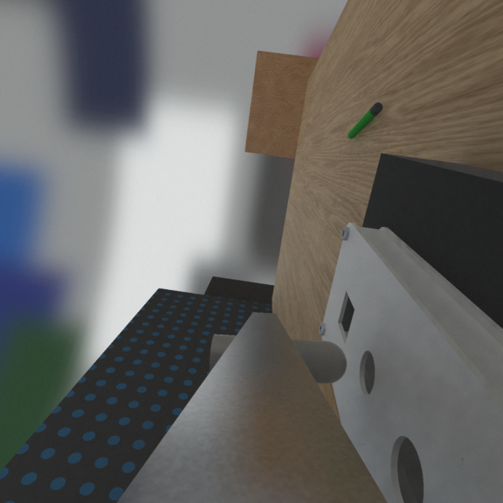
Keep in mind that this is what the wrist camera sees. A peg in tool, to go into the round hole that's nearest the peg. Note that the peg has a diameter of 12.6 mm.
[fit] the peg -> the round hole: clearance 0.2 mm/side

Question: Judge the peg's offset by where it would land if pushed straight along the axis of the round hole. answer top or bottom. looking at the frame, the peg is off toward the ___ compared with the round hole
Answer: top
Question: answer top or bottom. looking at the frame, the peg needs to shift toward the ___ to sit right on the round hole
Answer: bottom
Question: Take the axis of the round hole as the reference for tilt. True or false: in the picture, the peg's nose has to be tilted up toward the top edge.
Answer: False
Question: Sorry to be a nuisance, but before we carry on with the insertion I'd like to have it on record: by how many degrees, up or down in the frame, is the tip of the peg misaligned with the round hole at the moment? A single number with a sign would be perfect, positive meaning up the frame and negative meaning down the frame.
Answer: +5°
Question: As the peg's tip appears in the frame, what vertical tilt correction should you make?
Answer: Tip tilted down
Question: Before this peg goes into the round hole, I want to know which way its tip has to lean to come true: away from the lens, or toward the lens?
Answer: Away from the lens
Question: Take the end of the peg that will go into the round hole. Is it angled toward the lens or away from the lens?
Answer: Toward the lens
